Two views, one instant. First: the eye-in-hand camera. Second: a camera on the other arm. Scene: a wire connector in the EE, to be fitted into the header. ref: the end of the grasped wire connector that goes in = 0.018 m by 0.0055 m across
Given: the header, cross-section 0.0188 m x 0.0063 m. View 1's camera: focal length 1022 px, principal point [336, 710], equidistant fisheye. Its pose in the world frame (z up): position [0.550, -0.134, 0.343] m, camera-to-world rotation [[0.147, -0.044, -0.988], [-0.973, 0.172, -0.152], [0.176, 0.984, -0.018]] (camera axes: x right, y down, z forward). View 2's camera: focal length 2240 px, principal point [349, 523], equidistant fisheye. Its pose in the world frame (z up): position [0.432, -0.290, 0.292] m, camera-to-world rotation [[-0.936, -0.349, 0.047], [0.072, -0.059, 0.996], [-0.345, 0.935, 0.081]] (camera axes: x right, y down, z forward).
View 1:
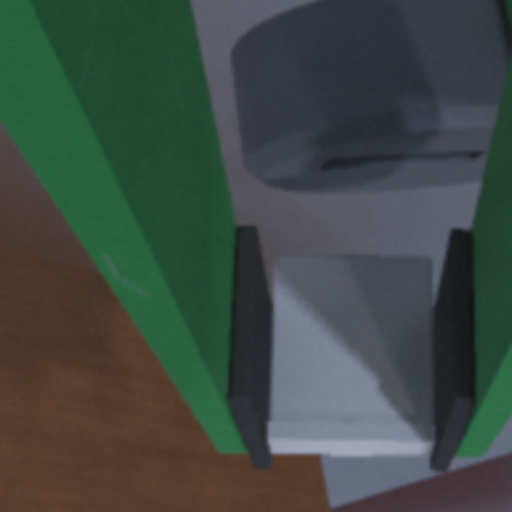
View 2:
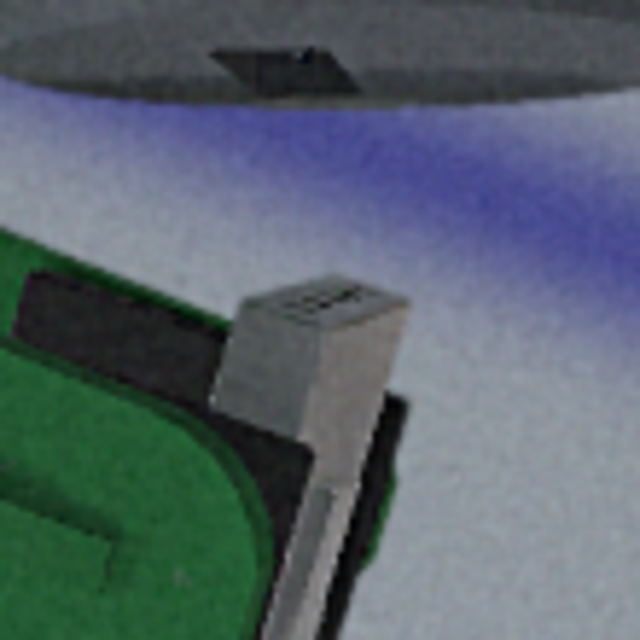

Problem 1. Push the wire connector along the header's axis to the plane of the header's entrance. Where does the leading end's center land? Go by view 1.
[341, 165]
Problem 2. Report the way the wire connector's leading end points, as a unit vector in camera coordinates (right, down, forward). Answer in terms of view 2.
[0.28, -0.92, -0.26]
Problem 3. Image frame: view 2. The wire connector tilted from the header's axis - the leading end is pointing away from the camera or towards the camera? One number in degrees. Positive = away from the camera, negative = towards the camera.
-13
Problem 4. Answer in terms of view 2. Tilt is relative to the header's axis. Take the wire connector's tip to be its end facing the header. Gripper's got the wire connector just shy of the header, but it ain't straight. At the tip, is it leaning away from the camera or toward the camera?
Toward
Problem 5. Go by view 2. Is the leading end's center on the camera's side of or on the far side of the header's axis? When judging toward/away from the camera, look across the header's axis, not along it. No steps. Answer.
Far side
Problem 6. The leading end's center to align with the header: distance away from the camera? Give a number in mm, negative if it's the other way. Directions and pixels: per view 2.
-6.7
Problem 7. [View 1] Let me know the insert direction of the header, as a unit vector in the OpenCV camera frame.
[-0.11, -0.94, -0.33]
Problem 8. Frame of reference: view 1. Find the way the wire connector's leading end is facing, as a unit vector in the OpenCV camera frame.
[0.02, -1.00, 0.00]
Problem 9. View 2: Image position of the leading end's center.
[332, 298]
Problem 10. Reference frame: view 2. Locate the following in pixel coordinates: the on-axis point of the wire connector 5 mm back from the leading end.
[307, 379]
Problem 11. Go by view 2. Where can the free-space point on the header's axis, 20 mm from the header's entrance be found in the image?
[293, 439]
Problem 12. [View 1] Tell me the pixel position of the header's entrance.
[403, 159]
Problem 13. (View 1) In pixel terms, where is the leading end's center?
[353, 263]
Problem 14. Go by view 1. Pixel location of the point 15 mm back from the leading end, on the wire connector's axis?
[351, 383]
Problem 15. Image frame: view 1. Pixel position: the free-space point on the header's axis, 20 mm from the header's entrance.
[422, 324]
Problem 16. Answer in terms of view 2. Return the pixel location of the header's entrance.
[290, 74]
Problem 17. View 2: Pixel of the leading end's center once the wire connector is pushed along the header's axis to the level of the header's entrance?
[330, 90]
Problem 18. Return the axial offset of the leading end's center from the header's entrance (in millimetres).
12.0
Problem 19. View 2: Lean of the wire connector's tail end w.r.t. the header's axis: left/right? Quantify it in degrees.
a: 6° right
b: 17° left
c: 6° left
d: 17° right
b
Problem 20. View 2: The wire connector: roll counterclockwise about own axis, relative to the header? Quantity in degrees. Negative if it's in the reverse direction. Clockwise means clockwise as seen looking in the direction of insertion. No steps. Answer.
9
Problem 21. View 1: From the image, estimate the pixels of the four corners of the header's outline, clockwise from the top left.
[326, 159], [488, 150], [473, 161], [319, 170]
